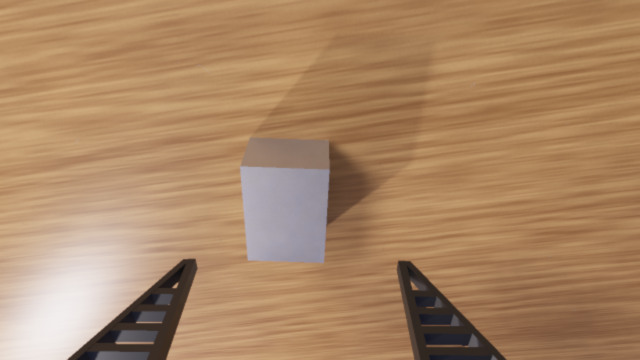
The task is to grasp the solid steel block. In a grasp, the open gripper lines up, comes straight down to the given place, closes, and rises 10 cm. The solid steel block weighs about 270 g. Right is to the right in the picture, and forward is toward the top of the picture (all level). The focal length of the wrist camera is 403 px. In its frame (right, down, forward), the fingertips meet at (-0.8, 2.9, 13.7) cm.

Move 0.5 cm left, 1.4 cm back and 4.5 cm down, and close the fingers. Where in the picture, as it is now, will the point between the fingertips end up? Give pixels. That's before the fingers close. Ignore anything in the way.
(292, 214)

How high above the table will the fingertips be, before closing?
0.4 cm

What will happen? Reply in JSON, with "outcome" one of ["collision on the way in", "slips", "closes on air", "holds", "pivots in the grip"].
{"outcome": "holds"}
